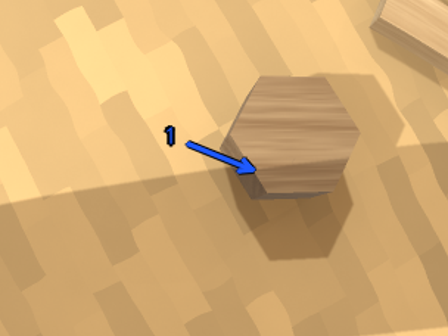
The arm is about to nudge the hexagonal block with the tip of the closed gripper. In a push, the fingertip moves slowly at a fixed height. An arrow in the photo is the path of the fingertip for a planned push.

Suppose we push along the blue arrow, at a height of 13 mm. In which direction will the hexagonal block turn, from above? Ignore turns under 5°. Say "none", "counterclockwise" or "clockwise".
counterclockwise
